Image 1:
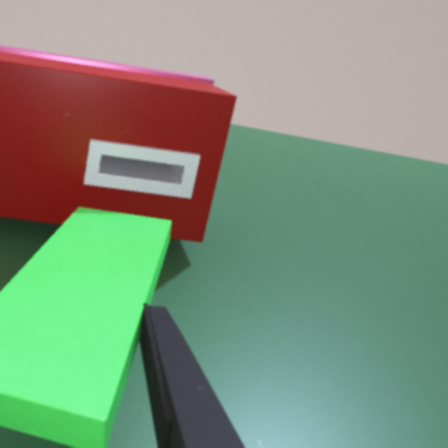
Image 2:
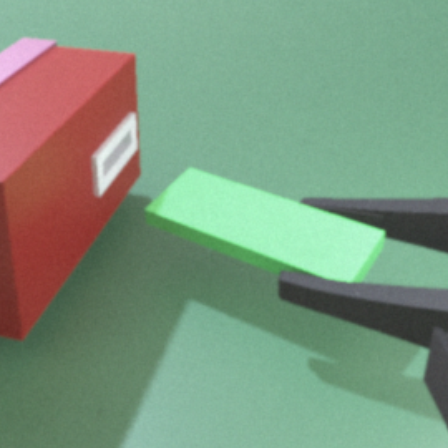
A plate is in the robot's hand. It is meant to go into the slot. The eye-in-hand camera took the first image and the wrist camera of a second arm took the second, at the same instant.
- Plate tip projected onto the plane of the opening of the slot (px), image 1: [118, 197]

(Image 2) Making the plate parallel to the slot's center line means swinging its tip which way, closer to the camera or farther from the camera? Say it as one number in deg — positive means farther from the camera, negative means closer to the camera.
-15

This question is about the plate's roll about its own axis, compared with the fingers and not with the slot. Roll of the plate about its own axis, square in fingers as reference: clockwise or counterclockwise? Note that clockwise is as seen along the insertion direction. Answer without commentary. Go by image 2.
Counterclockwise

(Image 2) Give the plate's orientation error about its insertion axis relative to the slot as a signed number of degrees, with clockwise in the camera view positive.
-6°

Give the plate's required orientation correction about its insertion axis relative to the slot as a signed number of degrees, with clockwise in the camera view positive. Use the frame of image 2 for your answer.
6°
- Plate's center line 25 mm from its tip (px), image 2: [228, 216]
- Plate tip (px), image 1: [123, 223]
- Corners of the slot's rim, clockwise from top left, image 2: [131, 128], [132, 143], [103, 179], [102, 163]
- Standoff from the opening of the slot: 21.1 mm
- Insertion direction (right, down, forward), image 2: [-0.96, -0.10, 0.27]
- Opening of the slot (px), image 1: [141, 170]
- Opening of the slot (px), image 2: [118, 152]
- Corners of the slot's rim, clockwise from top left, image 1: [101, 154], [184, 166], [180, 184], [98, 173]
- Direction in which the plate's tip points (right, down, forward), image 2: [-0.83, -0.21, 0.52]

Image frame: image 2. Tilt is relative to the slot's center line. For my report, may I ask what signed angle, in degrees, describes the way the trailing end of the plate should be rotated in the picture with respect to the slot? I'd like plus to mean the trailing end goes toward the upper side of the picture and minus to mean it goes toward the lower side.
+9°

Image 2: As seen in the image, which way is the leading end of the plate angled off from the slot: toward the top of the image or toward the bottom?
top
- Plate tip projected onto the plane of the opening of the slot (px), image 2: [113, 186]

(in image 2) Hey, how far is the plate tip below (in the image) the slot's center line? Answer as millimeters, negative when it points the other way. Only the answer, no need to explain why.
+12.4

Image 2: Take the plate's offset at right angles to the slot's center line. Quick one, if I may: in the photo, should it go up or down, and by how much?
Up, 12.4 mm
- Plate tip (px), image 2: [168, 194]
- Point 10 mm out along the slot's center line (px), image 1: [145, 179]
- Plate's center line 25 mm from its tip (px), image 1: [101, 260]
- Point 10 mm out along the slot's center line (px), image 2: [144, 156]
